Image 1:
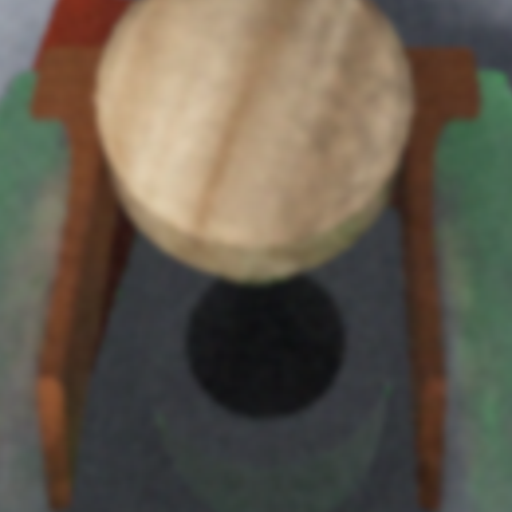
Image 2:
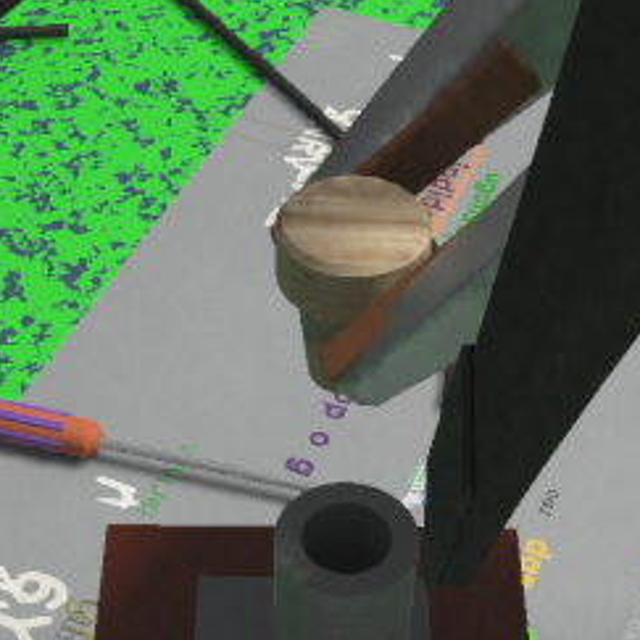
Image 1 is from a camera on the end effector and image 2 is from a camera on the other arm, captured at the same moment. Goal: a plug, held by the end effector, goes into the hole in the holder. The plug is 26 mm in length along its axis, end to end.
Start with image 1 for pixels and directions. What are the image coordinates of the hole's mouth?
[265, 340]
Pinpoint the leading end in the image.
[254, 207]
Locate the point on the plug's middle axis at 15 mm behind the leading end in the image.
[254, 143]
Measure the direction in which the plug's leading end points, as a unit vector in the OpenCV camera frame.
[-0.03, 0.36, 0.93]
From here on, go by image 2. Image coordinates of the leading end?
[349, 366]
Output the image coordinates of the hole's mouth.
[346, 537]
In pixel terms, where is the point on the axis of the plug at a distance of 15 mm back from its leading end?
[351, 284]
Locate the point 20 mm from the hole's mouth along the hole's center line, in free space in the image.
[350, 457]
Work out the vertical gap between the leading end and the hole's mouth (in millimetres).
40
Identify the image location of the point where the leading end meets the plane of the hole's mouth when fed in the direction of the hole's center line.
[341, 538]
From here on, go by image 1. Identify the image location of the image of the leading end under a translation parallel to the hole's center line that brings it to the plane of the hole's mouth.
[265, 331]
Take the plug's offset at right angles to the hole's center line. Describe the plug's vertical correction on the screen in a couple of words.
Move it down
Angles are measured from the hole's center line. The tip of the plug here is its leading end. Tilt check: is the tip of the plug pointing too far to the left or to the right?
left
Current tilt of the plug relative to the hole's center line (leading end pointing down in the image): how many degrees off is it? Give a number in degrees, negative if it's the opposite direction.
0
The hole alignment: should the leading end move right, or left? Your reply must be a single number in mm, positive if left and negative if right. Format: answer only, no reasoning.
0
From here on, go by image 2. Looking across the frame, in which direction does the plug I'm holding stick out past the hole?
To the left.
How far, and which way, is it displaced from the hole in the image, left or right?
1 mm left
